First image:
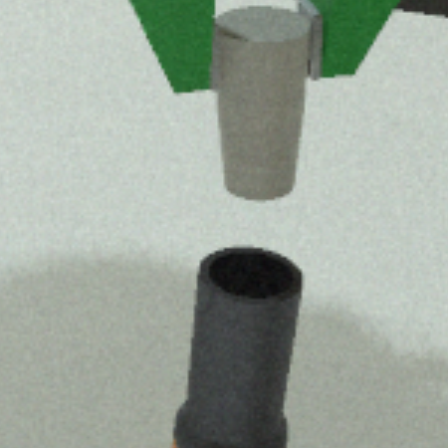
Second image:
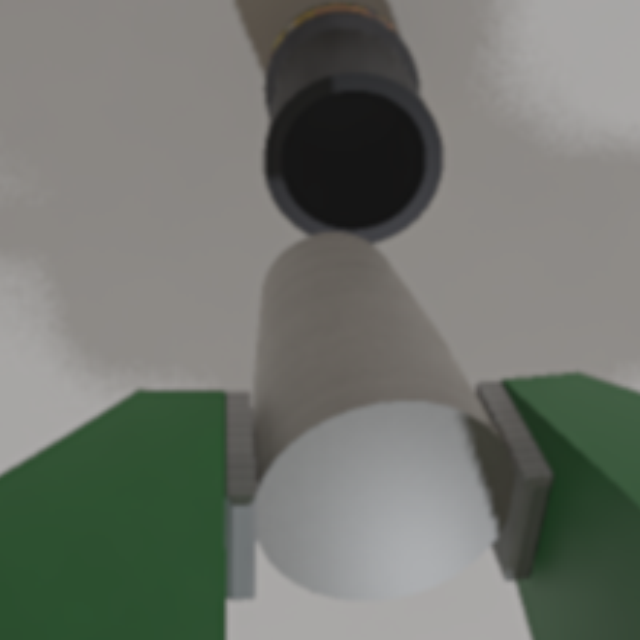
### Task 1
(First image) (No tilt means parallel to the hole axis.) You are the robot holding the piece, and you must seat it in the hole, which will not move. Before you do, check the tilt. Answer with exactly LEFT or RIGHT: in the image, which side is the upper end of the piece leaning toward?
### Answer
LEFT

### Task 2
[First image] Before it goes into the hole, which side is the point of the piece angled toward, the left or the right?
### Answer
It's angled toward the right.

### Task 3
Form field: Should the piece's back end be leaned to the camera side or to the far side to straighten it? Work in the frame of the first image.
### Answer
The back end should be leaned 2° to the far side.

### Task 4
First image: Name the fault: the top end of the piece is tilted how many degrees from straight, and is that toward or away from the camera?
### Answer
2 degrees toward the camera

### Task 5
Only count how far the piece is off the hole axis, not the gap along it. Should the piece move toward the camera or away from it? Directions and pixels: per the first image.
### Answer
toward
